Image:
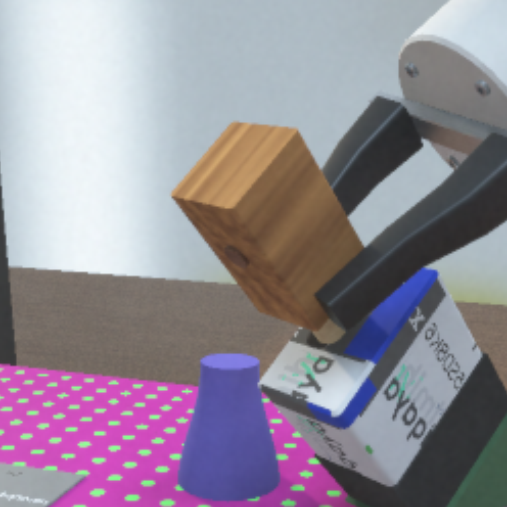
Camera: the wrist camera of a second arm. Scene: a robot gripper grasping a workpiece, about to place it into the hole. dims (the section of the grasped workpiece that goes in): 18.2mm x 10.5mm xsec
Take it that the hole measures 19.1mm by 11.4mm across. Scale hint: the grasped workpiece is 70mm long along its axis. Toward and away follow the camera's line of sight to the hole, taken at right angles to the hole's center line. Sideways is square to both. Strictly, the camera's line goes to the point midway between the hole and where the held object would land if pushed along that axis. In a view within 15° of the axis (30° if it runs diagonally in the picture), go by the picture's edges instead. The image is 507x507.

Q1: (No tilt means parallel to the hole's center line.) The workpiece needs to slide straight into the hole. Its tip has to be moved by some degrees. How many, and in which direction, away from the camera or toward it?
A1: 2 degrees, toward the camera.
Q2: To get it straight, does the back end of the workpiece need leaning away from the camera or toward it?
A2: Away from the camera
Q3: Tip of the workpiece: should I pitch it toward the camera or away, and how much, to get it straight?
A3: Toward, 2°
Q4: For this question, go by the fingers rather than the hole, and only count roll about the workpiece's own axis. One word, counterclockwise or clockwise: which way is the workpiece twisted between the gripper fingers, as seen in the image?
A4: counterclockwise
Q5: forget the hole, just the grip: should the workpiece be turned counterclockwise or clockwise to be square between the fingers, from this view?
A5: clockwise
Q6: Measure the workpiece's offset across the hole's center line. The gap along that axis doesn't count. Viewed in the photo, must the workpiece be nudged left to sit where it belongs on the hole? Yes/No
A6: Yes
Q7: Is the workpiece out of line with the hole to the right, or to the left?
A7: right
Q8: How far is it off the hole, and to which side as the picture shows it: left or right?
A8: 3 mm to the right
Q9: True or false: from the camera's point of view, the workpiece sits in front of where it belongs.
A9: True
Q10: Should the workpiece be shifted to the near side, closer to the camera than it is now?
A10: No
